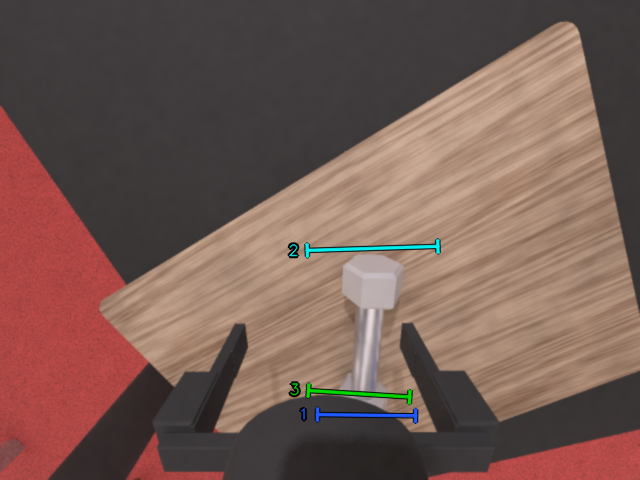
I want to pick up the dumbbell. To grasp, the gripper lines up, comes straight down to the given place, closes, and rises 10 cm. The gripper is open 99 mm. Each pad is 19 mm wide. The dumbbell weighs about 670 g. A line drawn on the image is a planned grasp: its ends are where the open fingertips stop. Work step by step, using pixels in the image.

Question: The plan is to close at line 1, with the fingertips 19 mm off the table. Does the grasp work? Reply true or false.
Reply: Open fingertips: (317, 414) and (415, 415)
Way in: clear.
The fingers overlap it by 22 mm from their tips.
They only catch its edge, so the first finger pushes it aside.
Answer: false
